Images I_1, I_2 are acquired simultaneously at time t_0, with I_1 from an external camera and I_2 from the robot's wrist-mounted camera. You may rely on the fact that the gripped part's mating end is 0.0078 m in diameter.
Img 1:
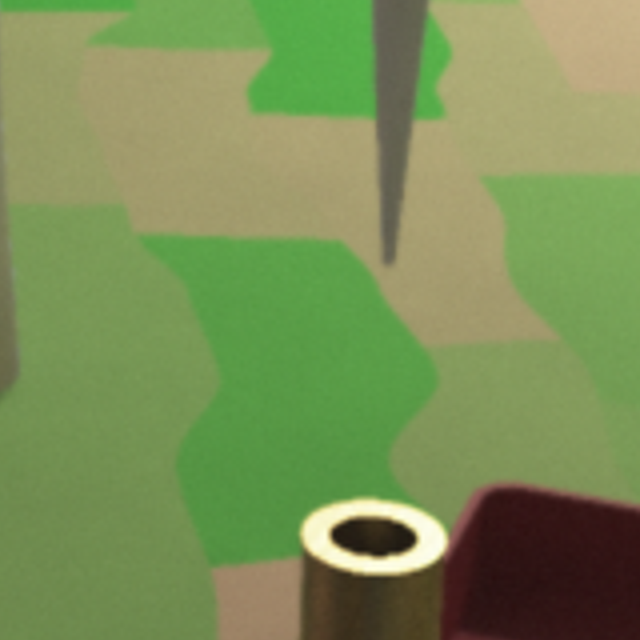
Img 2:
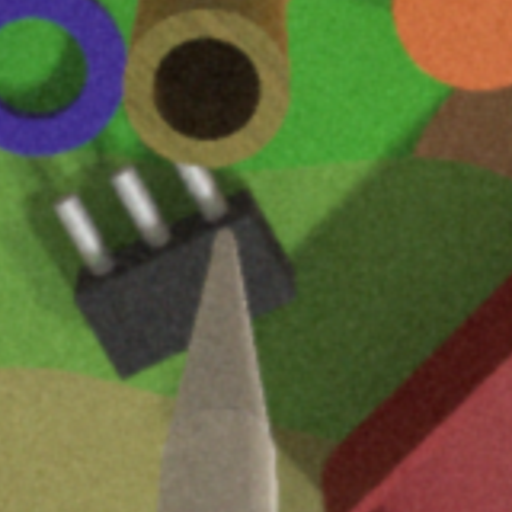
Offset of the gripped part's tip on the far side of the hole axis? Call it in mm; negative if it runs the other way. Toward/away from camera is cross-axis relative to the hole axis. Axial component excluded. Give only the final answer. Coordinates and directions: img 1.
2.9

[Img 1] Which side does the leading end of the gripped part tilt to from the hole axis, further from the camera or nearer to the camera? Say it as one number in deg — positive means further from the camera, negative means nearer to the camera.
0
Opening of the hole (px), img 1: (373, 536)
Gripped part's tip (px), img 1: (388, 263)
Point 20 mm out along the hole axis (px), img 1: (380, 396)
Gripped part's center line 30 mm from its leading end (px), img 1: (398, 36)
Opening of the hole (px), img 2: (206, 89)
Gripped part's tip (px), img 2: (225, 237)
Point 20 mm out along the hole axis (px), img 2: (202, 155)
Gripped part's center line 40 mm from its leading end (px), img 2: (218, 456)
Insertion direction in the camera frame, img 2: [0.00, -0.31, 0.95]
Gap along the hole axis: 37.0 mm
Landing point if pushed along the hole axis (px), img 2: (229, 102)
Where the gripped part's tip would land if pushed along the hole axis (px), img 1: (376, 525)

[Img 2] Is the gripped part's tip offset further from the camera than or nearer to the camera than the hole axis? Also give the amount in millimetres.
Further, 1.4 mm

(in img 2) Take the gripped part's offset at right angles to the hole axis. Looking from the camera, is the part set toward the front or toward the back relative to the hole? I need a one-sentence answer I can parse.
It is set toward the back.
